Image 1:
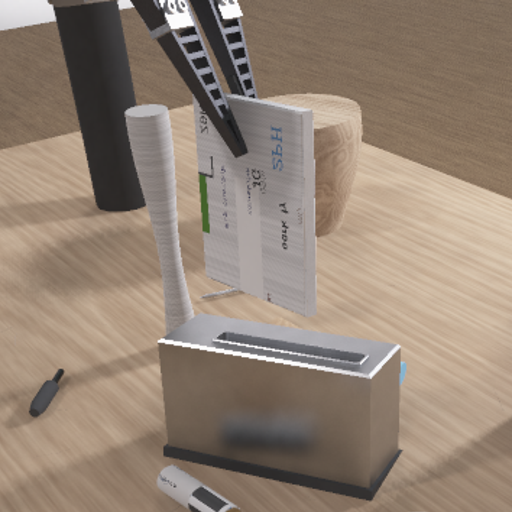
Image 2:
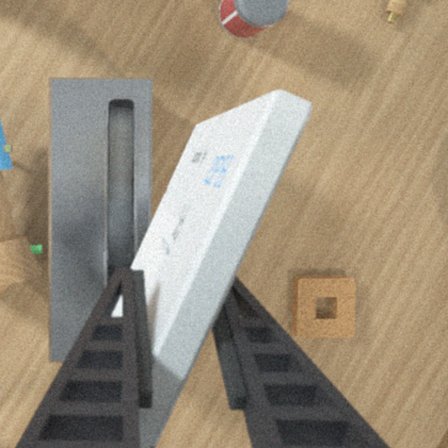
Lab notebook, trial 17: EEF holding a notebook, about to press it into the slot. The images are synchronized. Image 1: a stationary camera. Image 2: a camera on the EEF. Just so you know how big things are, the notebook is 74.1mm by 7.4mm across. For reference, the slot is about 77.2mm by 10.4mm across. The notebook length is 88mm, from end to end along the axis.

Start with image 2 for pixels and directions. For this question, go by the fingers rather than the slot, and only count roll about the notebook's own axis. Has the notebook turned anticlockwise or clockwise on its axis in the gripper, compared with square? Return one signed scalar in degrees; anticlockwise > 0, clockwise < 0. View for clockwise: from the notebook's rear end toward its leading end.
-24
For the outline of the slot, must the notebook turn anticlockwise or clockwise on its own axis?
Anticlockwise
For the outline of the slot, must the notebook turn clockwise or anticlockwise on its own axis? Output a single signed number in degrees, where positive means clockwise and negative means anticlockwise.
-24
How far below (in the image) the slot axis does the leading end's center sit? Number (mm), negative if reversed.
8.3
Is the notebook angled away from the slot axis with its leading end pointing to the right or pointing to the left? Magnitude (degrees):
0°
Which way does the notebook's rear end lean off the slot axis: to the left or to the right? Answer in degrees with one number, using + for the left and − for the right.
0
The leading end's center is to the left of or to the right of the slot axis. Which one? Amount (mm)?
Right, 13.1 mm
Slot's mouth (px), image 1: [289, 346]
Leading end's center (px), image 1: [259, 294]
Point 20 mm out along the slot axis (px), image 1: [287, 308]
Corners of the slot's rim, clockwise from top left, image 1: [214, 338], [224, 331], [366, 354], [358, 362]
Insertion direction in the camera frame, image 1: [0.00, 0.88, 0.47]
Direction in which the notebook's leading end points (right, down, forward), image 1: [0.00, 0.88, 0.47]
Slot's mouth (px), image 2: [120, 197]
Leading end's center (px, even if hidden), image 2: [160, 228]
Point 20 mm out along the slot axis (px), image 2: [121, 201]
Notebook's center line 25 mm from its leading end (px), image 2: [167, 240]
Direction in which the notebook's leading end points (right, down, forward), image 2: [0.03, -0.03, 1.00]
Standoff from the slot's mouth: 30.0 mm
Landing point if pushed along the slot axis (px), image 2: [154, 218]
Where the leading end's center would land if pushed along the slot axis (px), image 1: [261, 354]
